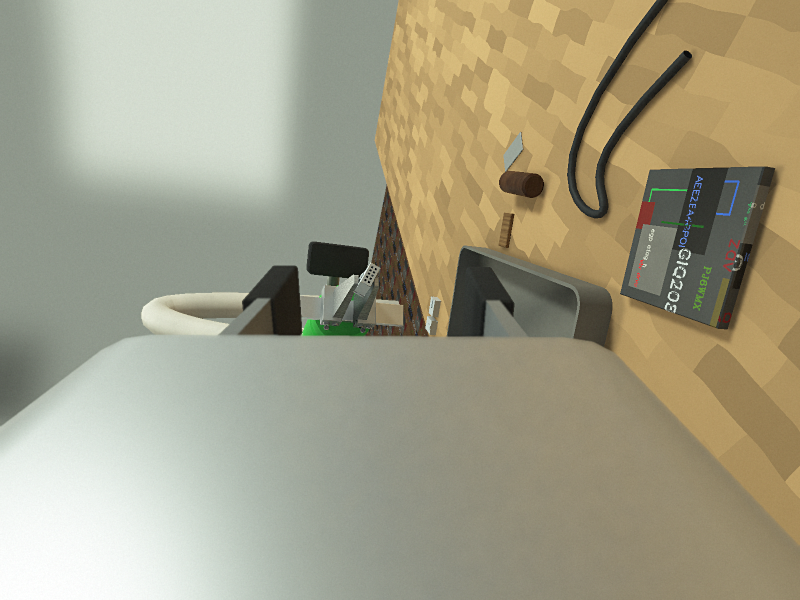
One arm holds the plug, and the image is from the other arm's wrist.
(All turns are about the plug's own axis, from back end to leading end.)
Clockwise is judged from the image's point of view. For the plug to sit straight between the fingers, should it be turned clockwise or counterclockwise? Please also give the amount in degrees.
counterclockwise, 25°

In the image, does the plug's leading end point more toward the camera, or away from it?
toward

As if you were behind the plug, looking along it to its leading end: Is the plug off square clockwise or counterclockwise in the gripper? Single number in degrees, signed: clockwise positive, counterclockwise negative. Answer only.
-25
